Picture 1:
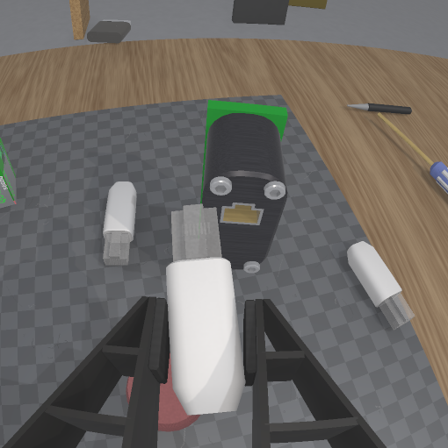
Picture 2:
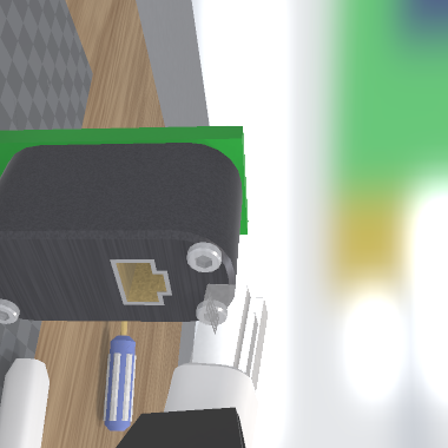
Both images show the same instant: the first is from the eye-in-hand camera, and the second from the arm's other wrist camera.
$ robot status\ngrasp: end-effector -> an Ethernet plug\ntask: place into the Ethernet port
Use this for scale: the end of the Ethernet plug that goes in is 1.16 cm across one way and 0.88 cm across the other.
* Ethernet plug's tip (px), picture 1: (194, 215)
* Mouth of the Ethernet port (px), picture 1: (241, 215)
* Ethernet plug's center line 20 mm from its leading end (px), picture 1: (200, 286)
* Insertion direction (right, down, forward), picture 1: [0.02, -0.76, 0.65]
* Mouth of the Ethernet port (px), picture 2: (138, 283)
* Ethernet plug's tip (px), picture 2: (234, 303)
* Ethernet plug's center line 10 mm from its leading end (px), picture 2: (223, 356)
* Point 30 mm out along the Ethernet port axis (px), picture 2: (109, 407)
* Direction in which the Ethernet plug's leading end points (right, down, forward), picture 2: [0.16, -0.82, 0.56]
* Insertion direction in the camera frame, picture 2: [0.06, -0.73, 0.68]
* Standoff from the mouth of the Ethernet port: 19.0 mm
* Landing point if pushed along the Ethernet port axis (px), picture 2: (239, 227)
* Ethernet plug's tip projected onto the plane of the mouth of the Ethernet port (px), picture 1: (199, 165)
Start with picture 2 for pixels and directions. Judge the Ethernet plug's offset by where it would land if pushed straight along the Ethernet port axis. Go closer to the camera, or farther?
Farther.
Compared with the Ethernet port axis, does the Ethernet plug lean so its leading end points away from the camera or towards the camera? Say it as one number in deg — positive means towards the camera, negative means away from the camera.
9
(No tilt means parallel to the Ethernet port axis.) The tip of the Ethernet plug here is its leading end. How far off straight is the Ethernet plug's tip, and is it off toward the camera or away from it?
9°, toward the camera
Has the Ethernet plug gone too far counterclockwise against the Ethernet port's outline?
Yes
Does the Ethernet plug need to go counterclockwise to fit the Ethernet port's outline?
No
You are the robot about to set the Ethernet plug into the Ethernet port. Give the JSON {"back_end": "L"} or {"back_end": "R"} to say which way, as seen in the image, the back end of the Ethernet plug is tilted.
{"back_end": "L"}
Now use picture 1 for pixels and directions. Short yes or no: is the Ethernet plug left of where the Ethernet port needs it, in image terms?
Yes
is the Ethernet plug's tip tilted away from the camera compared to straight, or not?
no
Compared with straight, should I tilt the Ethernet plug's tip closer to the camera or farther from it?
Farther from the camera.
